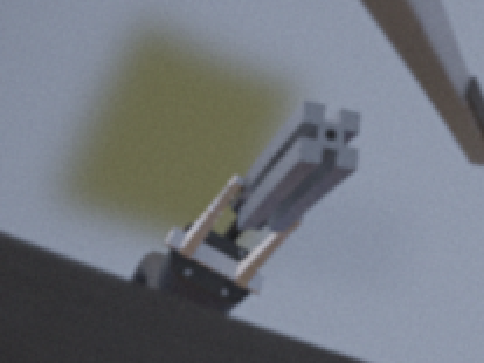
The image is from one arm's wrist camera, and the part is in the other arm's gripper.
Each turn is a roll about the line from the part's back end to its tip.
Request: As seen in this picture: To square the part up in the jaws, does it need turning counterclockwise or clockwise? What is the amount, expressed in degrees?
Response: 25.1 deg clockwise
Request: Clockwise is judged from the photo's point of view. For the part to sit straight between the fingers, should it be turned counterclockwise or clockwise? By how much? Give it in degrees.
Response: 25.1 deg clockwise
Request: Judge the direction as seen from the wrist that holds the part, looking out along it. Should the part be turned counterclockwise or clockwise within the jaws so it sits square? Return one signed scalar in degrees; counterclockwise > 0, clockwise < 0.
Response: 25.1
